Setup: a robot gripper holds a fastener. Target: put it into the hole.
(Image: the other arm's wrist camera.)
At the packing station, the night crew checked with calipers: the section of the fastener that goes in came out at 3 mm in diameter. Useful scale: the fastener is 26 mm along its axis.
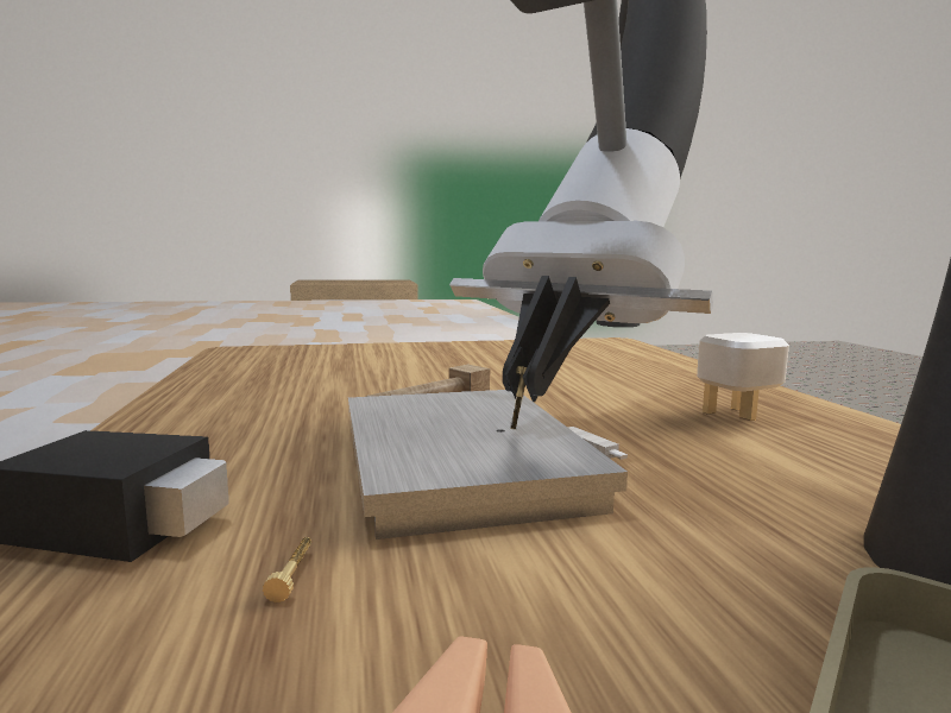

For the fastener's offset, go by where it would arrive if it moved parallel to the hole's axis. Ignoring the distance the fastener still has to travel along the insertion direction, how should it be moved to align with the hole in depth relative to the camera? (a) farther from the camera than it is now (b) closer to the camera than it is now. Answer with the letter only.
a

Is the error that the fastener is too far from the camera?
No

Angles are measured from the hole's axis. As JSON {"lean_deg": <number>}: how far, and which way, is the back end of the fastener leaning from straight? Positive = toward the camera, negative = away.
{"lean_deg": -19}

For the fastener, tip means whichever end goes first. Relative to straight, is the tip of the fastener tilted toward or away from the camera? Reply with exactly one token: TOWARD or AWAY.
TOWARD

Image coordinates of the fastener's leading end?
(513, 429)

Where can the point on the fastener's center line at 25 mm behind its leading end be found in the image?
(525, 370)

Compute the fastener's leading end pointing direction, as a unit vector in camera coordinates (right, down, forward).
[-0.21, 0.97, -0.14]

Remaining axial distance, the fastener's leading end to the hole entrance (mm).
2.1 mm

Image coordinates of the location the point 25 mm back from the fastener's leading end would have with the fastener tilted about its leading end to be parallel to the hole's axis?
(514, 369)

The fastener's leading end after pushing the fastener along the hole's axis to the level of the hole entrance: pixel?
(512, 434)
